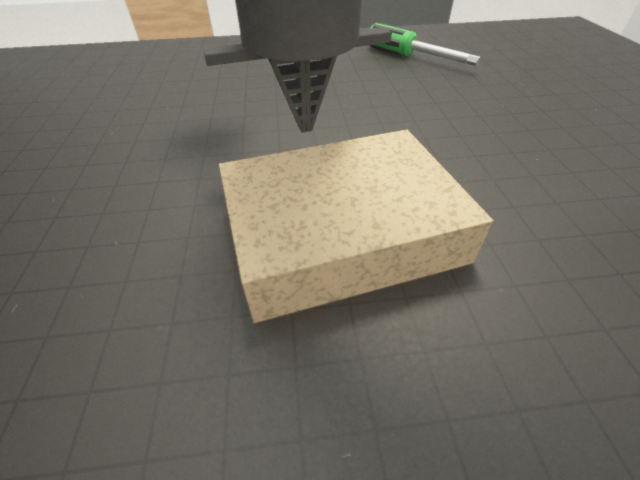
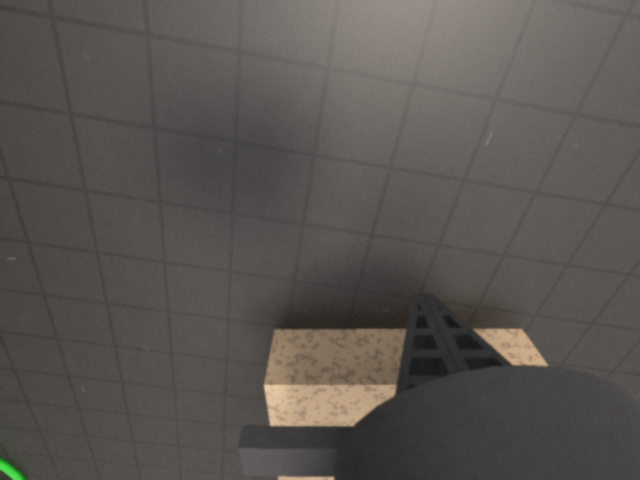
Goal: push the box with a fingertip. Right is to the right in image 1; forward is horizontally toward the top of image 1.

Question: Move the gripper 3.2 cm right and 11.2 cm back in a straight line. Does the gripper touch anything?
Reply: Yes.
